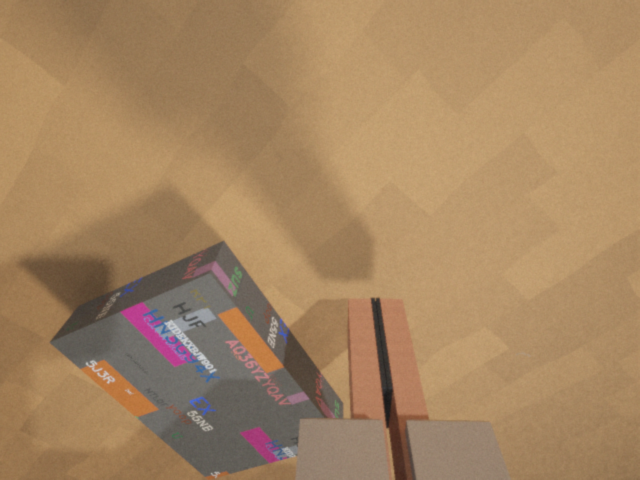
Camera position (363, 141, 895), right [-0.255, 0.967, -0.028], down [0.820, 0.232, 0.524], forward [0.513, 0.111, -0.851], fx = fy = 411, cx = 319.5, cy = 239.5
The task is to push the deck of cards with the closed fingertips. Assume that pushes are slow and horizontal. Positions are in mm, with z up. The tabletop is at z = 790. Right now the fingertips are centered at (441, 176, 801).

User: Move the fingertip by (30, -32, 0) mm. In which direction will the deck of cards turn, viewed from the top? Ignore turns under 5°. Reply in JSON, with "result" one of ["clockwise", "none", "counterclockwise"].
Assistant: {"result": "none"}

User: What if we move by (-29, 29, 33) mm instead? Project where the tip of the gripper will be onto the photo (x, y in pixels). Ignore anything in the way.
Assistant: (569, 355)

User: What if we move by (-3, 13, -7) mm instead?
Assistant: (413, 302)

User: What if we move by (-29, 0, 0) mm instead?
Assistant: (408, 237)

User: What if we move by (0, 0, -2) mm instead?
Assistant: (373, 312)

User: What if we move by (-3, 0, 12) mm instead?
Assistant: (381, 336)
